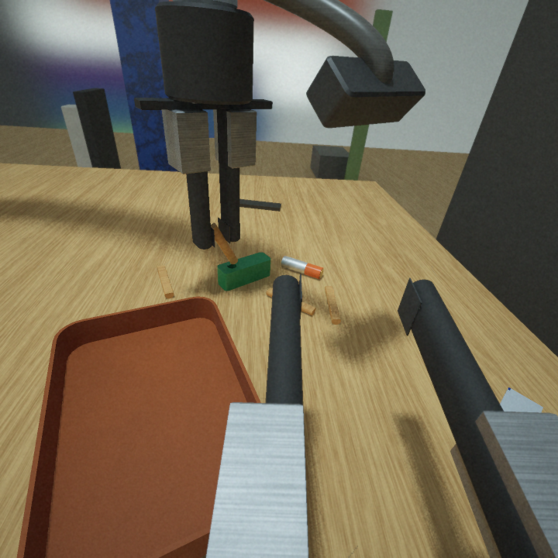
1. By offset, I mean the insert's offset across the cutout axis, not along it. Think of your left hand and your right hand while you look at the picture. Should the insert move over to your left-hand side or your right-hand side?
It should move over to the left-hand side.

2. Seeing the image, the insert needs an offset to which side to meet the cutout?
The left

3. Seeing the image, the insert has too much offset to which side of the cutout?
The right

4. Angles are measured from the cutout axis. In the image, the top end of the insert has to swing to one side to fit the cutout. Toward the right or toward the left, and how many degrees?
Toward the right, 22°

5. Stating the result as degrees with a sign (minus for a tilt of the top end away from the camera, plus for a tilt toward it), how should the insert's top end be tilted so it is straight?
-18°

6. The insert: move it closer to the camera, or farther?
Closer
